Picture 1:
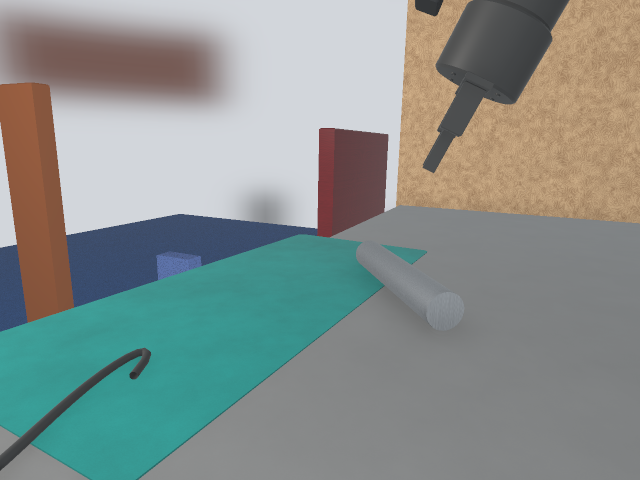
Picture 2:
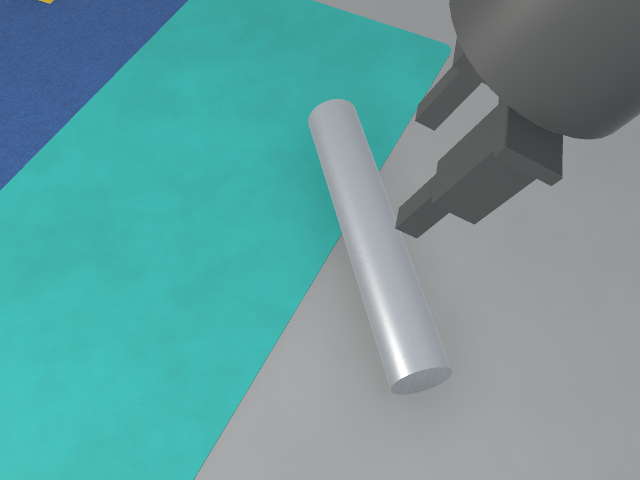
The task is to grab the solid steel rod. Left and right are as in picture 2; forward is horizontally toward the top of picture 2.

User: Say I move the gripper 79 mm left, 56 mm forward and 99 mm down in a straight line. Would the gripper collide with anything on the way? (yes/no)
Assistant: no
